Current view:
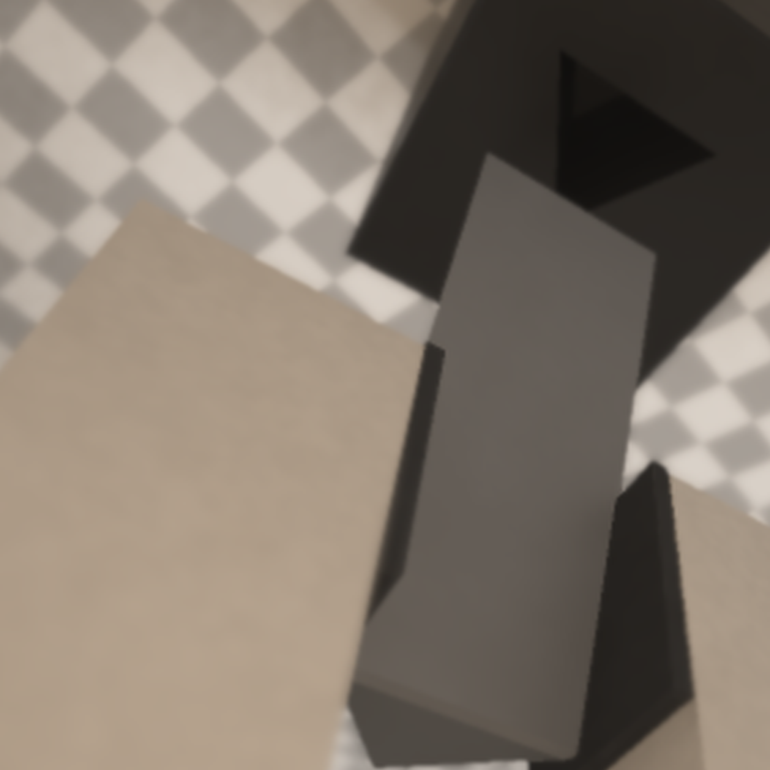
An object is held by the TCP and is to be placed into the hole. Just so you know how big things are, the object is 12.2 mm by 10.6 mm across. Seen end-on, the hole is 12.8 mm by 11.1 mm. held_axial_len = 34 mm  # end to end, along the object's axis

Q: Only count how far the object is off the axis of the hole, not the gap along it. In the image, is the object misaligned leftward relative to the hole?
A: Yes
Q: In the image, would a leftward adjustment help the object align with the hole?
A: No
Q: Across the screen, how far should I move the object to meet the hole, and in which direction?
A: 3.3 mm to the right
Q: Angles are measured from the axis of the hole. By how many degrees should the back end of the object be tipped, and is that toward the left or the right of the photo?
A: 3°, toward the right.
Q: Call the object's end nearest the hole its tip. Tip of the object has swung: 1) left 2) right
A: 2
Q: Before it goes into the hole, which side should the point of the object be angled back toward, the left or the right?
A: It should be angled back toward the left.
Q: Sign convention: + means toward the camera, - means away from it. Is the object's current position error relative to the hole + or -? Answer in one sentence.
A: The error is -.
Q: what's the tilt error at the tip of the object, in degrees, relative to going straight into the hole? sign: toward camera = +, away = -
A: +6°
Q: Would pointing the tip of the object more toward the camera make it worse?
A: Yes
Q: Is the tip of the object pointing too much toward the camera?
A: Yes
